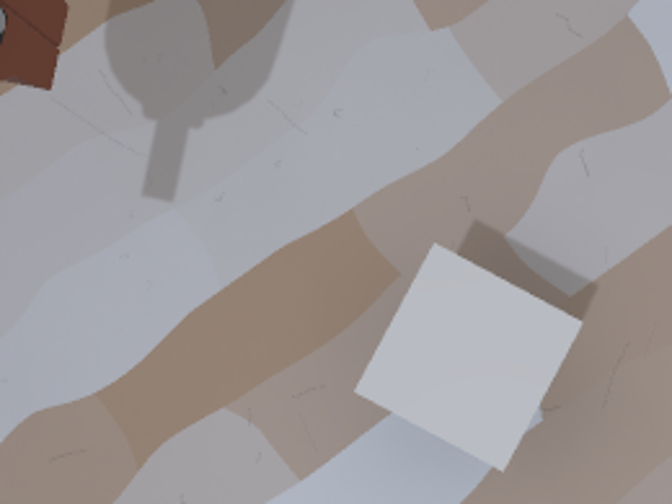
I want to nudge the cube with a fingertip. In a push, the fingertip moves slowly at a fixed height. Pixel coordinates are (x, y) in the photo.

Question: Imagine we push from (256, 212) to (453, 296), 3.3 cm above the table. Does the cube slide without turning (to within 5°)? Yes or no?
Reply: No
